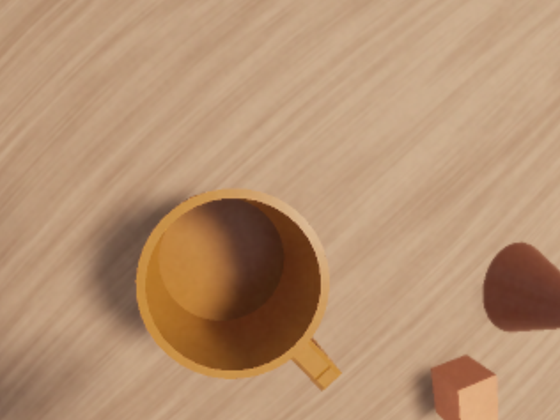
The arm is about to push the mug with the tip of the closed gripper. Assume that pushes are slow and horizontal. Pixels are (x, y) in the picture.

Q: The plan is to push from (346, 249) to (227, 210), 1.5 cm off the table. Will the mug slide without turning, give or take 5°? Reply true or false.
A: false
